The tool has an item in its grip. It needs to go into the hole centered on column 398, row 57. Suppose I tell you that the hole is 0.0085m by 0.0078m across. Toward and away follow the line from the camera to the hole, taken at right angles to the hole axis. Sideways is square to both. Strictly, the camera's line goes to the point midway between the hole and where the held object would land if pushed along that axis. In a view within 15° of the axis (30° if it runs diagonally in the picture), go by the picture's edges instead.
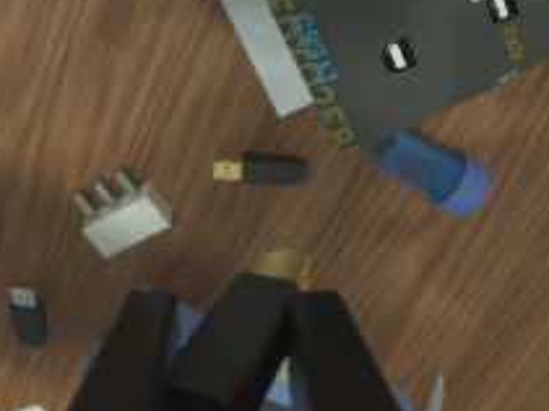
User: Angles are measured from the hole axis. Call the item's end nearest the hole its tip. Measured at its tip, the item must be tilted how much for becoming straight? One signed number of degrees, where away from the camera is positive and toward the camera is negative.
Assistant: -15°
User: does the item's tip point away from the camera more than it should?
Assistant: yes
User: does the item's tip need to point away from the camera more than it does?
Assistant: no
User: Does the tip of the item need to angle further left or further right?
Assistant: Further left
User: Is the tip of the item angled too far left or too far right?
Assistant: Too far right
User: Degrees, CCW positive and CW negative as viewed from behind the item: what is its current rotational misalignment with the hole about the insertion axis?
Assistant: -26°
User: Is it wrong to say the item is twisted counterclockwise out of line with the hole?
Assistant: Yes
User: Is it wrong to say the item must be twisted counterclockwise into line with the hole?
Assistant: No
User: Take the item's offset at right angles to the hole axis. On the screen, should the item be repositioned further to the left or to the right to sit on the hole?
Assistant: It should be repositioned further to the right.
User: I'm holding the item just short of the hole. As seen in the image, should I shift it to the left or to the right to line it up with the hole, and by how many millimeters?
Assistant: To the right, 36 mm
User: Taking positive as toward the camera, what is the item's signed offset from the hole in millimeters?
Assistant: -2 mm
